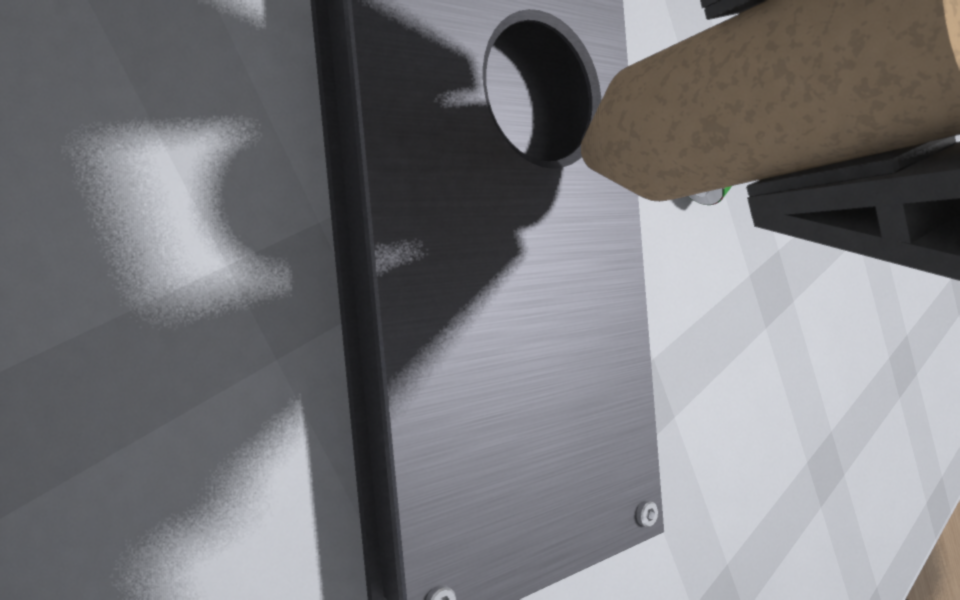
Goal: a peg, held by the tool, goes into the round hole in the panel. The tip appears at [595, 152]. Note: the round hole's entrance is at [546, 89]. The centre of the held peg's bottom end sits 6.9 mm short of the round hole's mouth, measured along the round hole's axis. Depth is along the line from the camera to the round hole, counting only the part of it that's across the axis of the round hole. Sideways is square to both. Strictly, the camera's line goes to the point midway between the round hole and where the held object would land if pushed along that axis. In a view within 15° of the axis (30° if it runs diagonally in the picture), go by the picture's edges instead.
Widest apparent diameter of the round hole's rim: 145 px
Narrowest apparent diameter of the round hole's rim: 101 px
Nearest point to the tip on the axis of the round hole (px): [574, 78]
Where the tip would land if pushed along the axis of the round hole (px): [566, 160]

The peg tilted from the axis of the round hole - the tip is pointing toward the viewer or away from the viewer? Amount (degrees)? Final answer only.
Away, 2°

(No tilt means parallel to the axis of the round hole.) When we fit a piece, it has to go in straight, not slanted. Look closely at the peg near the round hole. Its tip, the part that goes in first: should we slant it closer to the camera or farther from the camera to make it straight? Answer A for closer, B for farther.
A
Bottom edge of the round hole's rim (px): [566, 158]
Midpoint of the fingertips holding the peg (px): [757, 95]
